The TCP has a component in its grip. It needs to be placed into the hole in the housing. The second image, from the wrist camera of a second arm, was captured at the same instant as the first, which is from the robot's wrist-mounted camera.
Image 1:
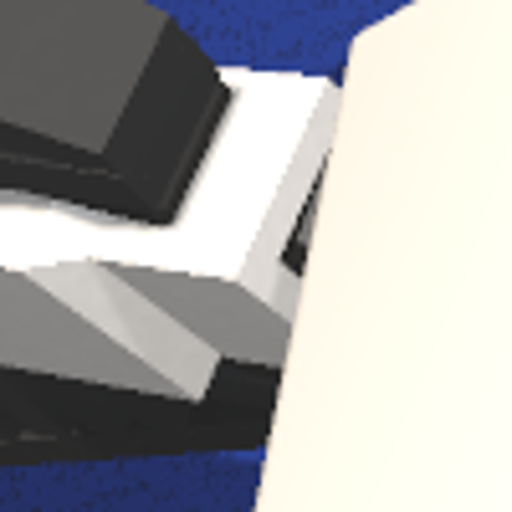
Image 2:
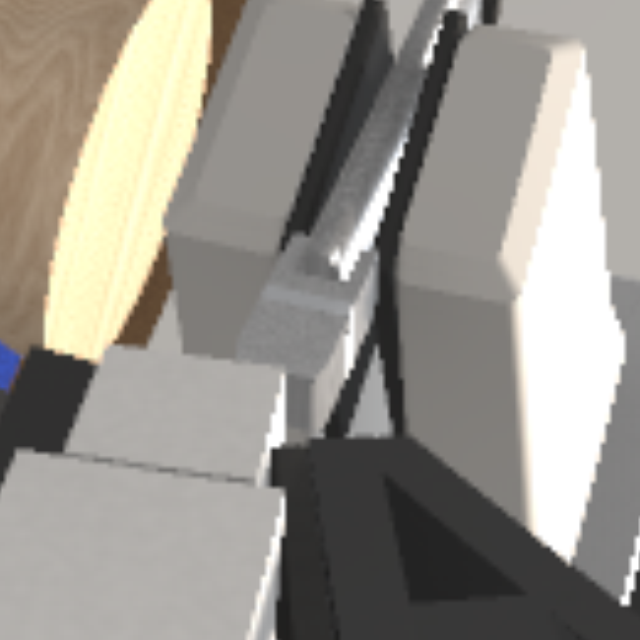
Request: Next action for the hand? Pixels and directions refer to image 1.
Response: Tilt the component's back end 8 degrees toward the bottom of the picture and 7 degrees to the far side, pivoting on its tip. Move the component 0.6 mm toward the bottom of the picture and 3.4 mm to the far side. Then slide it straight in.

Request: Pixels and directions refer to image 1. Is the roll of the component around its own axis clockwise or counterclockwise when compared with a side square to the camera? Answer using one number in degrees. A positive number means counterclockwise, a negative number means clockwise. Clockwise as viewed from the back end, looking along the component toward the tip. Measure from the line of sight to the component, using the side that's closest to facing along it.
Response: -32

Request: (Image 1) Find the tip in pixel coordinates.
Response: [352, 216]

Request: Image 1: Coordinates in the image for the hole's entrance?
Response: [347, 231]

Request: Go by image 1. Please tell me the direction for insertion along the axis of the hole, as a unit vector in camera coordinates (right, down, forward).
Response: [-0.78, 0.00, 0.63]

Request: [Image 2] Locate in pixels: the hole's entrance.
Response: [194, 420]

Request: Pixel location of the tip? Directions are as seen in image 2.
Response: [274, 397]

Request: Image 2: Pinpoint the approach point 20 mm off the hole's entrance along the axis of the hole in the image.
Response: [264, 193]

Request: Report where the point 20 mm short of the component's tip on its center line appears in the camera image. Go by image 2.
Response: [385, 162]

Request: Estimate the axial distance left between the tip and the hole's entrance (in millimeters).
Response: 3.4 mm

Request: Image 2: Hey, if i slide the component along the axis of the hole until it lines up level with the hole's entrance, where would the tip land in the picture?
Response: [263, 442]

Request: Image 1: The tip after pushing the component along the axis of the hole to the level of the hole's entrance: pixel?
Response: [286, 208]

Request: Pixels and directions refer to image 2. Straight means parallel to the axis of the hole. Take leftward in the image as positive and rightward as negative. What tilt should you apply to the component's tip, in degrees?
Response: -8°

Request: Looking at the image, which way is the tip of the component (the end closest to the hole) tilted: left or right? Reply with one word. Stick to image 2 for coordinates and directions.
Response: left
